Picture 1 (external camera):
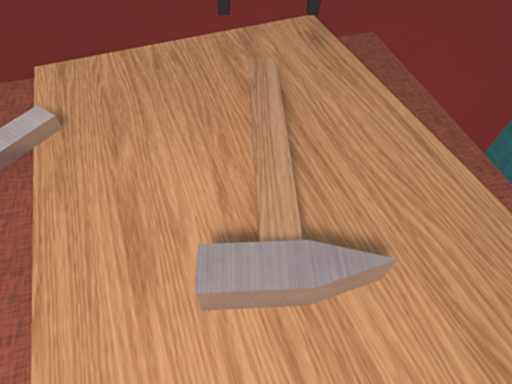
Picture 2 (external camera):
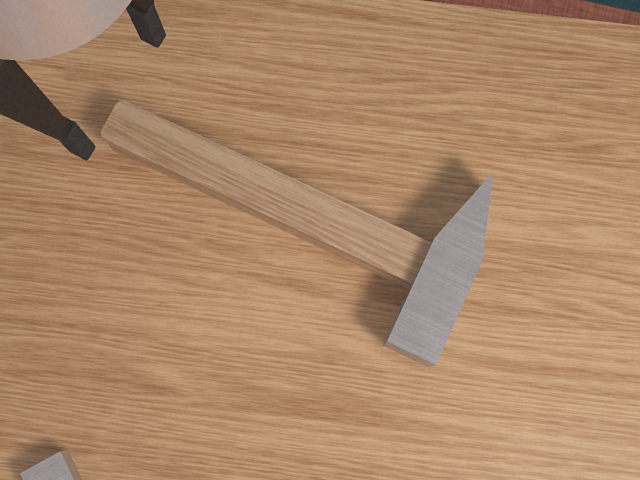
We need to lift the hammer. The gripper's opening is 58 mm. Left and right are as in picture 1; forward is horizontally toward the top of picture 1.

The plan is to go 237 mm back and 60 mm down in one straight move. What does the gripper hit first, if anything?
The hammer
